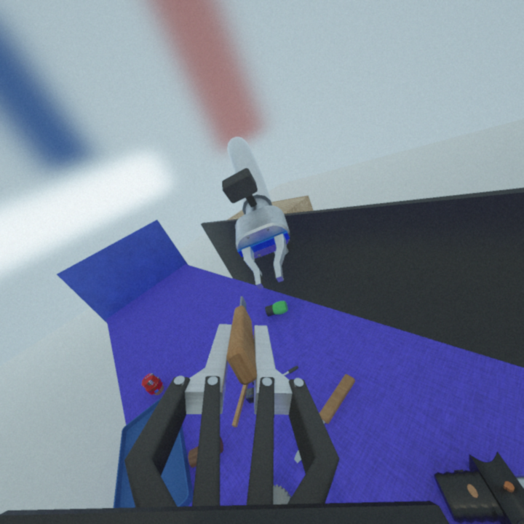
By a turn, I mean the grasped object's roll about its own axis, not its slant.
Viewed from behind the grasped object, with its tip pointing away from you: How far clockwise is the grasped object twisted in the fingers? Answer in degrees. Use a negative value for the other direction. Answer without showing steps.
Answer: -31
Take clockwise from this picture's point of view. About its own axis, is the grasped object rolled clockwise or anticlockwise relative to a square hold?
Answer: Anticlockwise
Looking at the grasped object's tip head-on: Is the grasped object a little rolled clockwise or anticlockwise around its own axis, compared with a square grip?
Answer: Clockwise
